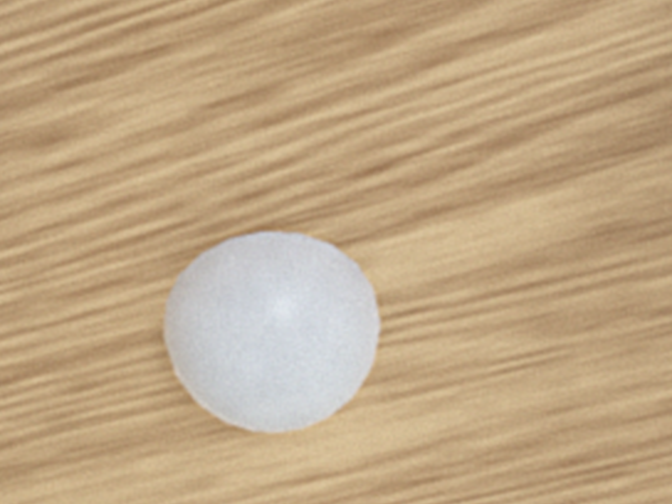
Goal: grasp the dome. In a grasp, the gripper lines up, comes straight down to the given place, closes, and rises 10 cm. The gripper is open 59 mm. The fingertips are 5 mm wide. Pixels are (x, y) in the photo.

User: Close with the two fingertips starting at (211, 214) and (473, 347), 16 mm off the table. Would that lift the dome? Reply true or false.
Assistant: false
